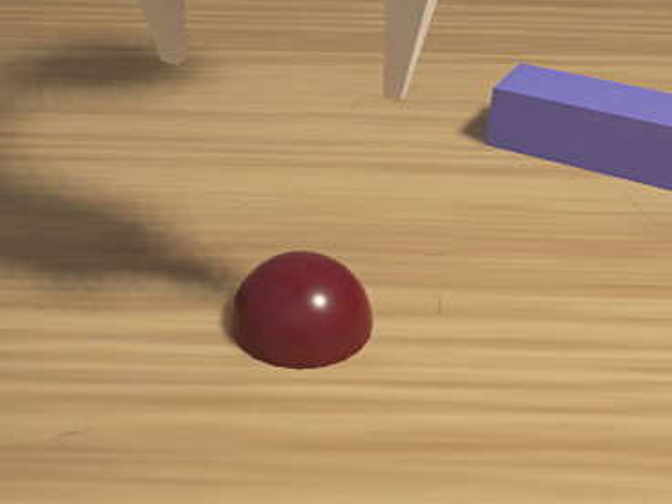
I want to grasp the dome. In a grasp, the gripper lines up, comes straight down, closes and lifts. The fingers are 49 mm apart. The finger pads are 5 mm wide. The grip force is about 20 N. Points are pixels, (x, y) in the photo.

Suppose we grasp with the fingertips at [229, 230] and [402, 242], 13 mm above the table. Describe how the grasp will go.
The fingers miss it, and close on air.
